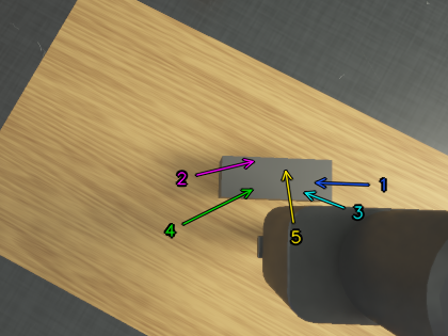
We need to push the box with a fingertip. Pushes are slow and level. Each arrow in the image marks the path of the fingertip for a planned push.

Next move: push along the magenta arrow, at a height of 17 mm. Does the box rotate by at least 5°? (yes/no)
yes

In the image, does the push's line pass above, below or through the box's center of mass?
Above it

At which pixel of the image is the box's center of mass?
(271, 180)

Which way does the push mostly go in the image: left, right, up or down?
right

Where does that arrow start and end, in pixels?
From (196, 175) to (252, 161)
